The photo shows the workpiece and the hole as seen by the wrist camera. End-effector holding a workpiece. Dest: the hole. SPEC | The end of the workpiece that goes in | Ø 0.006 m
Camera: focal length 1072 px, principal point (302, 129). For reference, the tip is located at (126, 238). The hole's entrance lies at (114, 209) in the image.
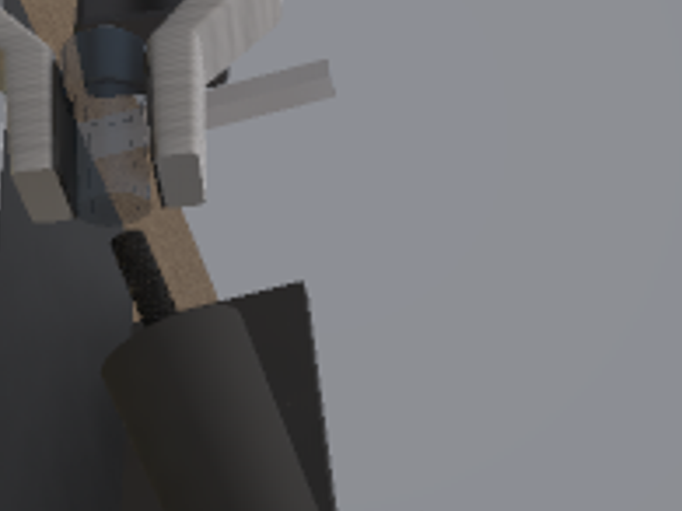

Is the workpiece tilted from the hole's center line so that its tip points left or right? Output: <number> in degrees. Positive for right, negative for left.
-17
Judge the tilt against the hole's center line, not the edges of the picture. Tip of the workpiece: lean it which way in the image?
Right
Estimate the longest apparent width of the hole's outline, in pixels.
46 px
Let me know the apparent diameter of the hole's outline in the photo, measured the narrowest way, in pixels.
21 px
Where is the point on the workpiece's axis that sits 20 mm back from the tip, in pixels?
(172, 345)
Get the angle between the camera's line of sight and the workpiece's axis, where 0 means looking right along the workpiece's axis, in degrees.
64°
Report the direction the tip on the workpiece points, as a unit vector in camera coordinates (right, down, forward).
[-0.43, -0.78, 0.46]
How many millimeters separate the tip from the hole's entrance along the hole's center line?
4.8 mm
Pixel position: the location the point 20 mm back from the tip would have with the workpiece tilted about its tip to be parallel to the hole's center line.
(134, 356)
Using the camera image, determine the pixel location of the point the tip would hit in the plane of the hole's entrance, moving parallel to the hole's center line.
(124, 211)
